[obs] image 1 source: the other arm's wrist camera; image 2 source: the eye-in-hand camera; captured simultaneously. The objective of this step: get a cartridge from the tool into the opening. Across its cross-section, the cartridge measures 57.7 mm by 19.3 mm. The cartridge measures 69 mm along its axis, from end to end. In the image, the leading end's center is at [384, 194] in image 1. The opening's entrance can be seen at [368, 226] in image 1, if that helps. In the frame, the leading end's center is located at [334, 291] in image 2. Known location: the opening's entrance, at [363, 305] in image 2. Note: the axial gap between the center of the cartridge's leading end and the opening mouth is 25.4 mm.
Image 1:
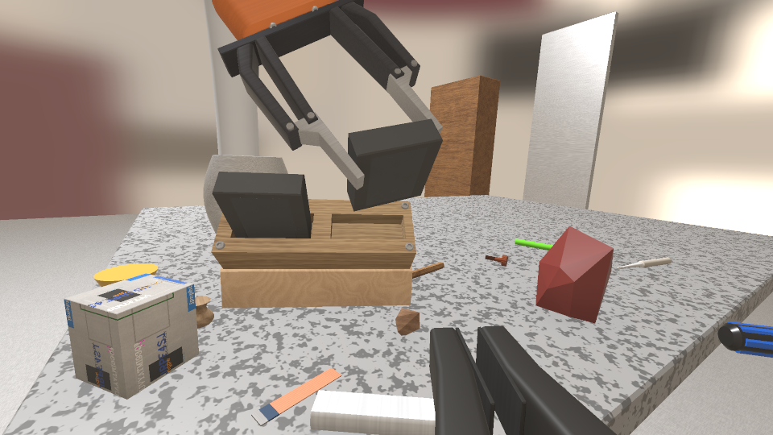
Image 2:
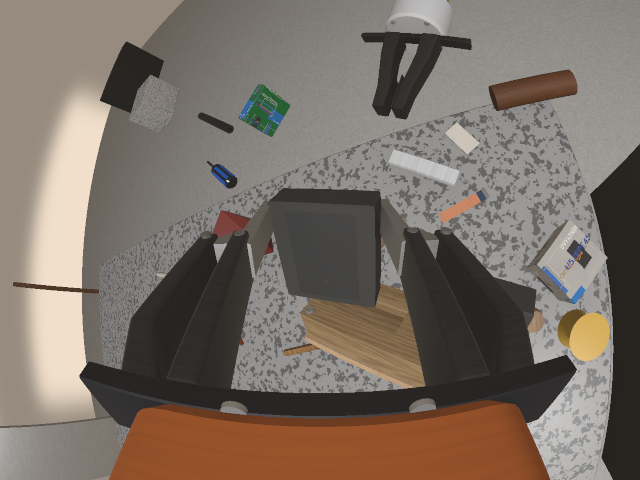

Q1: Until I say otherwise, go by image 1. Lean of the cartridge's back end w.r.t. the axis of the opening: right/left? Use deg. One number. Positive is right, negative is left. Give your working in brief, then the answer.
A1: Leading end at [384, 194]
50 mm back along its center line: [392, 154]
If it were straight, that would be at [392, 149]
The difference has a component of 1.2 px right
At about 1.45 px/mm, that's 1.2 / 1.45 = 0.8 mm
Its back end leans asin(0.8 / 50) = 1° that way, so its leading end points left
So: +1

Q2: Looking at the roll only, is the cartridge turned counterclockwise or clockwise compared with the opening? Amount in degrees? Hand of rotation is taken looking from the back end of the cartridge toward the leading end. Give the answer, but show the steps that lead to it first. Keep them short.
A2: Across its leading end, its midline runs from [351, 201] to [415, 186]
Matched to the opening, that would run from [349, 193] to [417, 195]
So it's rolled about 17° counterclockwise
So: Counterclockwise, 17°

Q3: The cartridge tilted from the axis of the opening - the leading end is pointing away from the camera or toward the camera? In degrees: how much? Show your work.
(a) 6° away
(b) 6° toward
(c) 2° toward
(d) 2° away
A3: If it were straight, the cartridge would be seen about 39° from end-on
It's seen about 33° from end-on
Its back end leans 39 - 33 = 6° toward the camera, so its leading end points away from the camera
So: a

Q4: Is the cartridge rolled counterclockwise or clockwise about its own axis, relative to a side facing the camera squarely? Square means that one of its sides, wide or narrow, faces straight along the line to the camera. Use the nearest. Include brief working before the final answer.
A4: Across its leading end, its midline runs from [351, 201] to [415, 186]
Square to the camera, that would run from [350, 186] to [417, 201]
So it's rolled about 29° counterclockwise
So: Counterclockwise

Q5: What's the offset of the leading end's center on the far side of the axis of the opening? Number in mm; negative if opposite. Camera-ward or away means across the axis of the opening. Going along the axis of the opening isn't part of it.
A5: +17.3

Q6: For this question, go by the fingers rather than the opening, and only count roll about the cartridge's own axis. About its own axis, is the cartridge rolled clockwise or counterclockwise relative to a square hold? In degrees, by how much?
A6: Clockwise, 19°
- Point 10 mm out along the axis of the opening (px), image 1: [369, 220]
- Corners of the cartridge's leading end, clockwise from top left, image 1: [348, 192], [411, 178], [419, 195], [354, 210]
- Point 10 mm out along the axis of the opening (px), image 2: [363, 296]
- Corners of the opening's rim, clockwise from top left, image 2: [336, 281], [410, 307], [395, 333], [319, 302]
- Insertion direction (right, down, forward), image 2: [0.17, 0.78, 0.60]
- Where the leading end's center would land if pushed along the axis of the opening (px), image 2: [339, 315]
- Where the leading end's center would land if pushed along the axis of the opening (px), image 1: [381, 211]

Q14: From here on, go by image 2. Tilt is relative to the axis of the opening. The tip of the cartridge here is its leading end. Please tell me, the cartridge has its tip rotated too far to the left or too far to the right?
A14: Too far to the left.

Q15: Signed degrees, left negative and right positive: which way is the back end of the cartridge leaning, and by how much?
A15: +3°
